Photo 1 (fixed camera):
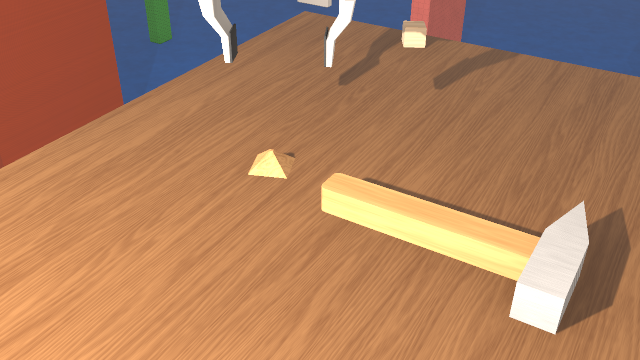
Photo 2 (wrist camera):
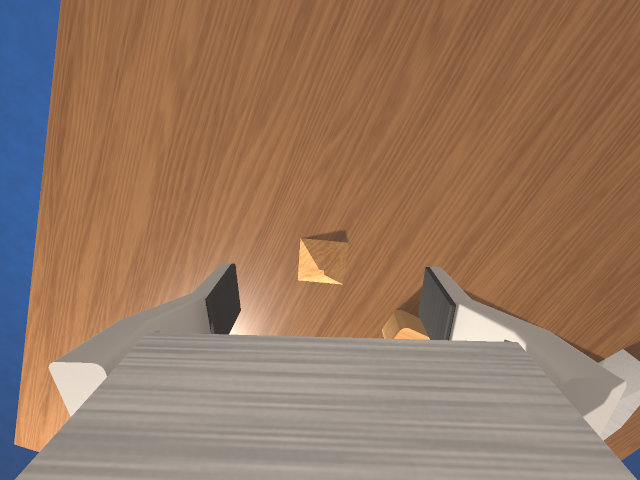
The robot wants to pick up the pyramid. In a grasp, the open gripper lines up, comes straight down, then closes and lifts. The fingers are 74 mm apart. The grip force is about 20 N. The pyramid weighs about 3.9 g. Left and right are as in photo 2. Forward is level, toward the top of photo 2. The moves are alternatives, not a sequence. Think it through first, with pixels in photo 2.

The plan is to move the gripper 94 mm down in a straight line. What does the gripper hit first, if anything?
Path of the gripper's tip: [329, 289] to [330, 219]
Height above the table: 85 mm to -10 mm
After 85 mm, a finger hits the table at [386, 209].
Answer: The table

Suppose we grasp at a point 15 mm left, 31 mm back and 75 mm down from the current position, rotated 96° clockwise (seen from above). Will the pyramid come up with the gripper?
Open fingertips: [303, 314] and [312, 219]
Their height above the table: 9 mm
Way in: clear.
The fingers overlap it by 6 mm from their tips.
They meet a corner or a slope.
That's too steep for friction to hold.
Answer: No.
